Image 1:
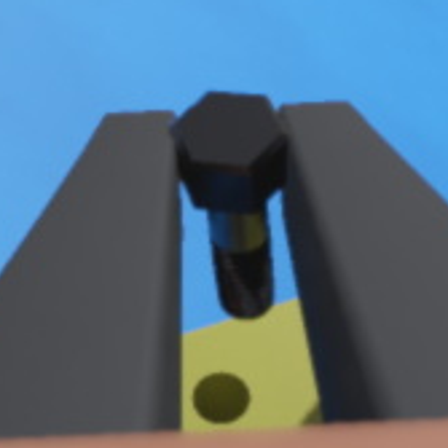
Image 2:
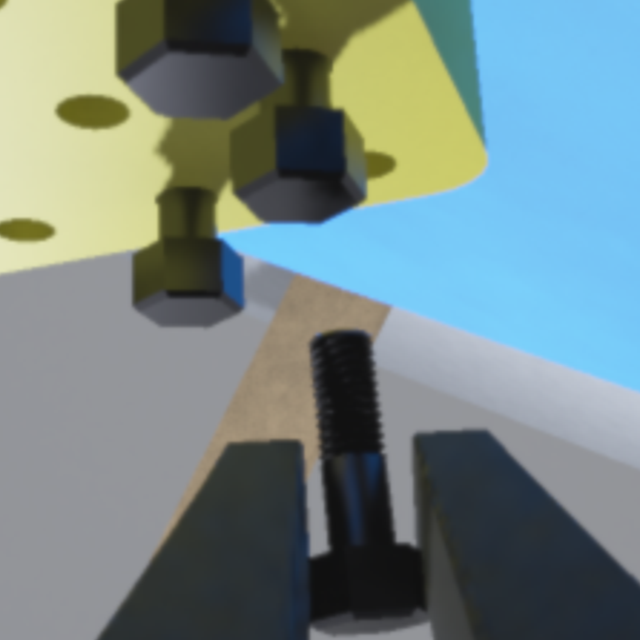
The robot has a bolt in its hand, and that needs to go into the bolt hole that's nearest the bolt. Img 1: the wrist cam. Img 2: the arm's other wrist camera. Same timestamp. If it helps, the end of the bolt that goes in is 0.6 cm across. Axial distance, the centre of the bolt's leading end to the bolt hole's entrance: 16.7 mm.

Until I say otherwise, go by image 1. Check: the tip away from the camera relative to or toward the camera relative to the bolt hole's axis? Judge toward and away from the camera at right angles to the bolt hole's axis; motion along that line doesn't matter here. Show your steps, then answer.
Image 1: tip at (246, 296), bolt hole at (221, 397)
Image 2: tip at (340, 339), bolt hole at (363, 166)
Let g be the gap along the axis, d the offset away from image 1's camera, and s the offset to the right in image 1
s ≈ 3.1 mm
In image 1 it looks 9.4 mm out along the axis: 0.53 g + 0.85 d - 0.02 s = 9.4
In image 2 it looks 15.3 mm out along the axis: 0.9 g + 0.43 d - 0.02 s = 15.3
Solving: g = 16.7 mm, d = 0.7 mm
So: Away
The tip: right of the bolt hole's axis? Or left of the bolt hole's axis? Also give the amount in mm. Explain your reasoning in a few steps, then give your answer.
Tip at (246, 296), bolt hole at (221, 397)
Gap along the axis ≈ 16.7 mm
Pushed straight in, it lands at (249, 390)
Its miss has a component of 28.5 px right
Scale that way ≈ 9.21 px/mm
Offset = 28.5 / 9.21 = 3.1 mm
So: Right, 3.1 mm
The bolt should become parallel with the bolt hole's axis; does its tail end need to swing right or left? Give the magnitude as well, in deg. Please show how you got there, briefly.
Tip at (246, 296)
20 mm back along its center line: (232, 167)
If it were straight, that would be at (242, 160)
The difference has a component of 10.6 px left
At about 11.18 px/mm, that's 10.6 / 11.18 = 0.9 mm
Its tail end leans asin(0.9 / 20) = 3° that way, so its tip points right
So: Right, 3°
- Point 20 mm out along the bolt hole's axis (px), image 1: (214, 284)
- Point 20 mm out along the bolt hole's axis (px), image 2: (377, 370)
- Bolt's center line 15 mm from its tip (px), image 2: (357, 502)
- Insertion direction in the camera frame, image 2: [-0.04, -0.94, 0.34]
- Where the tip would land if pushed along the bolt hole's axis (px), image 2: (330, 171)
